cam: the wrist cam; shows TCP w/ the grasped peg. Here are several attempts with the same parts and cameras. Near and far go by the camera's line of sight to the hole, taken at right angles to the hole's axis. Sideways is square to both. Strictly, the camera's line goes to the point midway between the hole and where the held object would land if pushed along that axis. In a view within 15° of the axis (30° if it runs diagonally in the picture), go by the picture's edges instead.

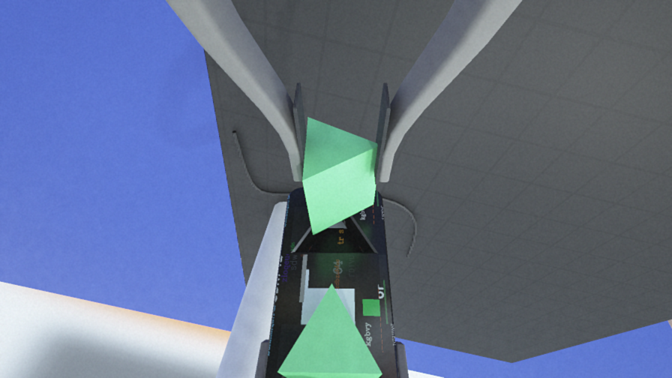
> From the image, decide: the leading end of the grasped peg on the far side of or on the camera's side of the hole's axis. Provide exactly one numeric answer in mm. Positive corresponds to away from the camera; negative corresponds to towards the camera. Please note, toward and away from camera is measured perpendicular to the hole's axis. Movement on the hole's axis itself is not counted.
9.4
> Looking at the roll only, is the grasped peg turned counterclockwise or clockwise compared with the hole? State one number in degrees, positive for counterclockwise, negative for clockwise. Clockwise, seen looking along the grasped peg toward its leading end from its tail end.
31

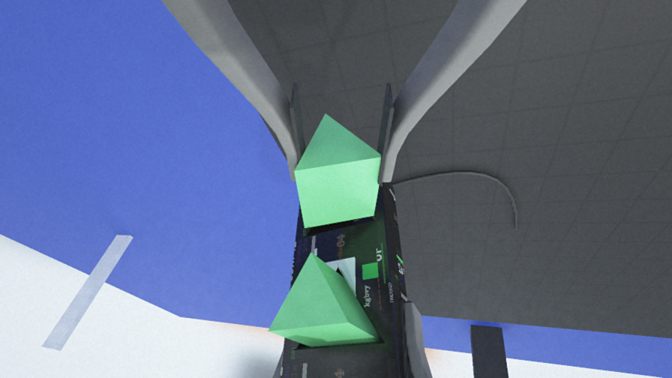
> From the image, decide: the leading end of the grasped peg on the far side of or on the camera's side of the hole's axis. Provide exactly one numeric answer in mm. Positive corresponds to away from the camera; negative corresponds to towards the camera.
-7.0
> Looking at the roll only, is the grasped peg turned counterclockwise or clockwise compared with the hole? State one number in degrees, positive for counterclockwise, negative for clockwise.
13

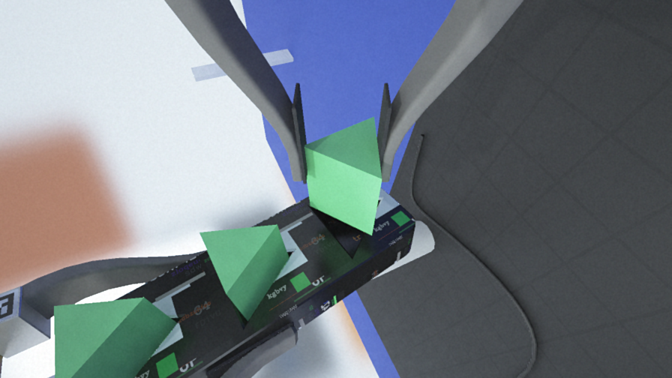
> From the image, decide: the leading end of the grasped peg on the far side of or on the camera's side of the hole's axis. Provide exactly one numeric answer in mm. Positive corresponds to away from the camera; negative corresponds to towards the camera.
-0.1
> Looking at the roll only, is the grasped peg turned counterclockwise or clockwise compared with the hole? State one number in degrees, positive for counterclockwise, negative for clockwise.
26

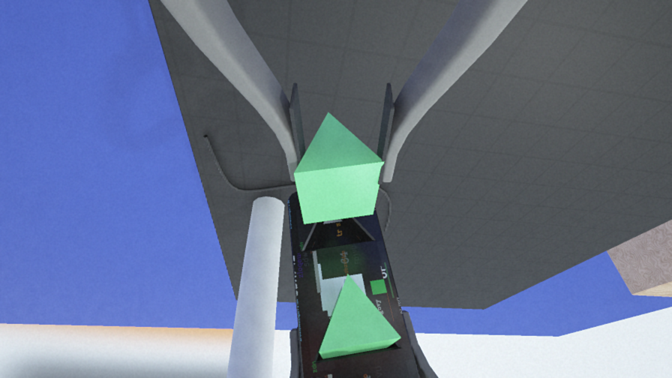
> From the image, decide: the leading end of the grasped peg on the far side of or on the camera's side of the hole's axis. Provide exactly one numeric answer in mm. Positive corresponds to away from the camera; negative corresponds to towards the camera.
-0.1
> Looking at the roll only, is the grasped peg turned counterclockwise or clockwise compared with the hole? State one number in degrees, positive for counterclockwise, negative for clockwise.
0

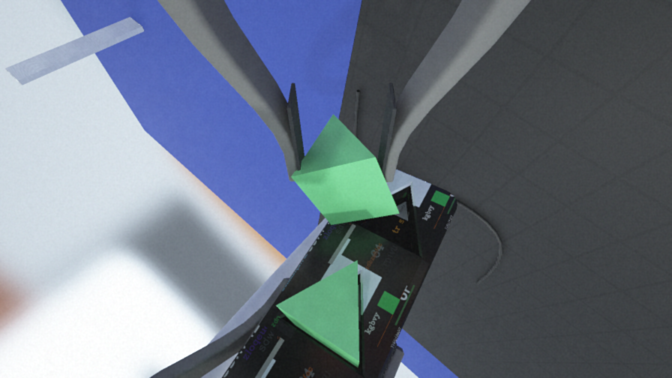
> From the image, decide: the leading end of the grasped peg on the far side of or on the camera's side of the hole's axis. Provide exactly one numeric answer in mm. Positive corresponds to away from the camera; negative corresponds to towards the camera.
3.3
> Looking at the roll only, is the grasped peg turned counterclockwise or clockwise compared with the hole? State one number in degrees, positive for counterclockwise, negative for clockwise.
30

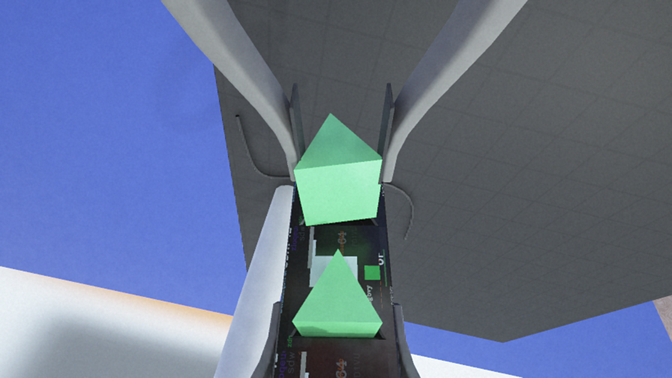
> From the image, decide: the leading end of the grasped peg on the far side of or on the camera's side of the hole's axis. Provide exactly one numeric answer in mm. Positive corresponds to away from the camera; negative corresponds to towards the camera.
-8.8
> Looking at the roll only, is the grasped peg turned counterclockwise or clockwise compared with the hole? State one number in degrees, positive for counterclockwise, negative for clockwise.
8
